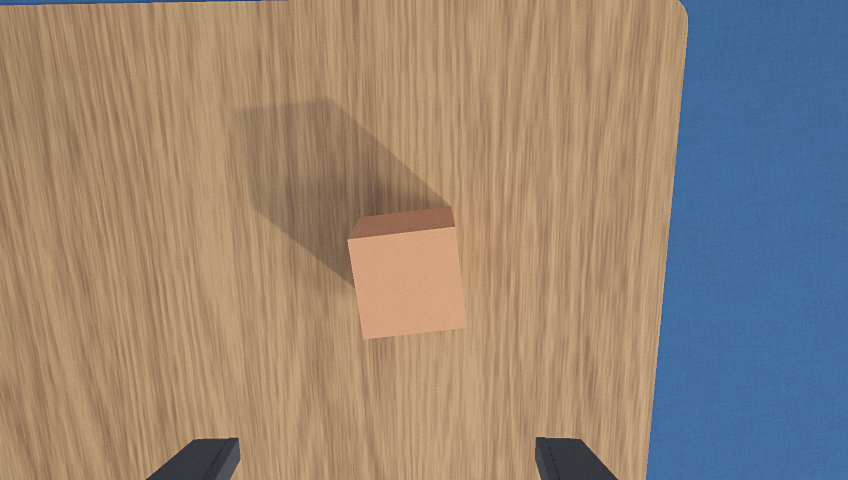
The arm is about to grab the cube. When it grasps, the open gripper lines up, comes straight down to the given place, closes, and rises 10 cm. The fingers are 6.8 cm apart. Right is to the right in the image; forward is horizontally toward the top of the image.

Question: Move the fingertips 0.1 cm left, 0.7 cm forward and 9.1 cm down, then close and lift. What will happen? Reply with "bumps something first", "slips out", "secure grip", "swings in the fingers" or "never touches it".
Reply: never touches it
